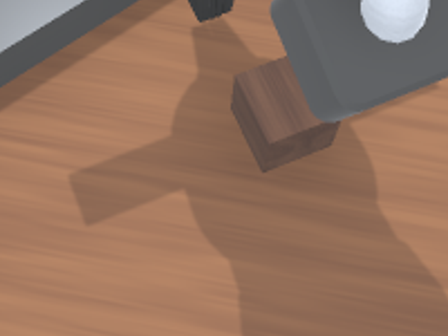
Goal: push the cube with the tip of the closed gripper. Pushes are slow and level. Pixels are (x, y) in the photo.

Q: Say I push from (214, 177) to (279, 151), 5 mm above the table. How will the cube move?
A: It slides, and turns counterclockwise by about 20° (seen from above).
